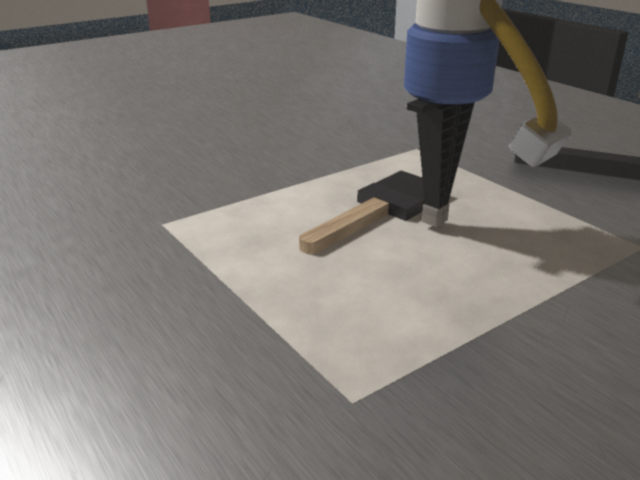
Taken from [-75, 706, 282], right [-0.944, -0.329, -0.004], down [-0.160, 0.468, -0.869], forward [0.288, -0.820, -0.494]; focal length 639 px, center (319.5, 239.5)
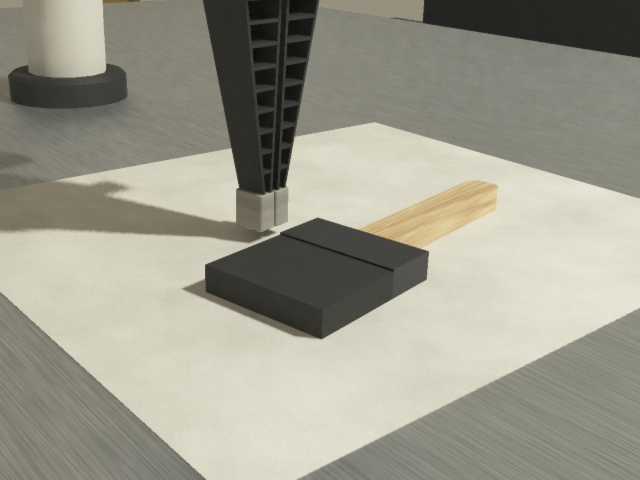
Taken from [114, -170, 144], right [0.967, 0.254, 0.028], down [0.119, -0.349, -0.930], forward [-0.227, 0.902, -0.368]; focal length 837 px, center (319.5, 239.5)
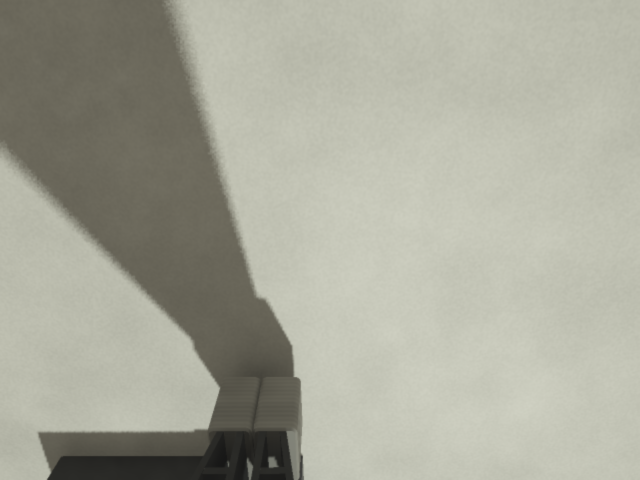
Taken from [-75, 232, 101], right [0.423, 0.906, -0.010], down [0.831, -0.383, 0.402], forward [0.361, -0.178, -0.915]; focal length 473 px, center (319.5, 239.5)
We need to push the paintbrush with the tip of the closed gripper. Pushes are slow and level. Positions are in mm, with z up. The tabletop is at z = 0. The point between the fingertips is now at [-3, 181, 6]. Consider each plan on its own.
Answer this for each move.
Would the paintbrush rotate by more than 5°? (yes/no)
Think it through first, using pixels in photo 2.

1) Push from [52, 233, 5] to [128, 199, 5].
Center of mass: [364, 250]
Path: [396, 203] to [547, 244]
Looking along the push, its line passes 65 mm left of the center of mass.
Pushing on the left turns it clockwise.
Answer: yes

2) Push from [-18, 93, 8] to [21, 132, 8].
Center of mass: [364, 250]
Path: [151, 290] to [278, 264]
The line of the push goes through the center of mass.
That leaves almost no lever to turn it.
Answer: no
